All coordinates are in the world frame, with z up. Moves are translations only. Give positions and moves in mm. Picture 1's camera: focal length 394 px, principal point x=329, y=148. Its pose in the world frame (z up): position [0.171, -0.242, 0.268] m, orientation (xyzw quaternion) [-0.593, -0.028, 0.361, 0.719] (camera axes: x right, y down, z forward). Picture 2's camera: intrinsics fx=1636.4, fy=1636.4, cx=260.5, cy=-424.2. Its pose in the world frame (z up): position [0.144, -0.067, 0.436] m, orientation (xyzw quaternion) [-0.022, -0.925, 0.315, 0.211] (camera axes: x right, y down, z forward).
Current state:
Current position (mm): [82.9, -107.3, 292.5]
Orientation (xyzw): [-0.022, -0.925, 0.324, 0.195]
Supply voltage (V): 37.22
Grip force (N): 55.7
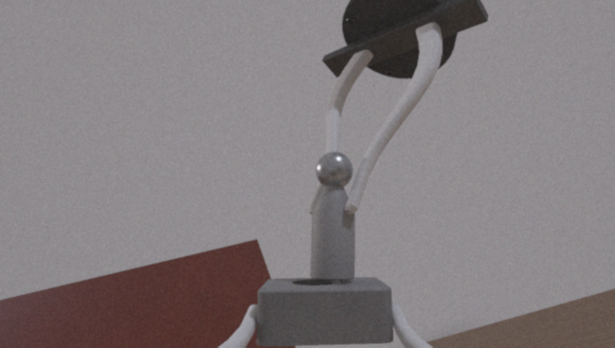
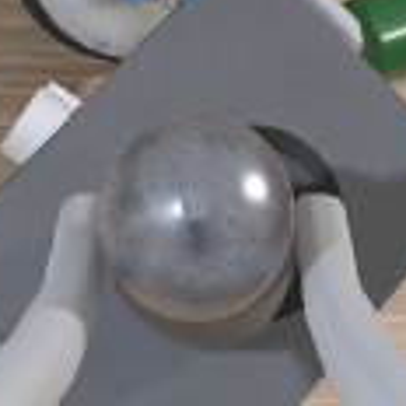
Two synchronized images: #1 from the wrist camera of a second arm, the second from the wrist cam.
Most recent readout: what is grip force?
55.7 N
